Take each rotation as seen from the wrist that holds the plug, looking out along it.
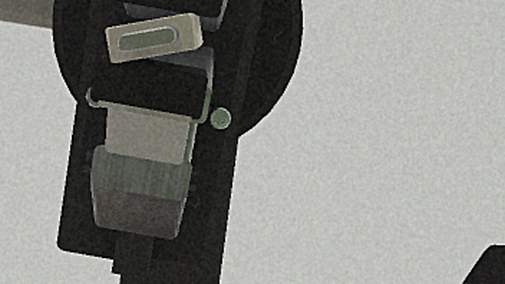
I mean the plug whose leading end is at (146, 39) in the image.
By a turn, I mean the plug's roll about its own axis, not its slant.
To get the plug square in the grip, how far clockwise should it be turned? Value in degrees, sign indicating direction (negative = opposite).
-19
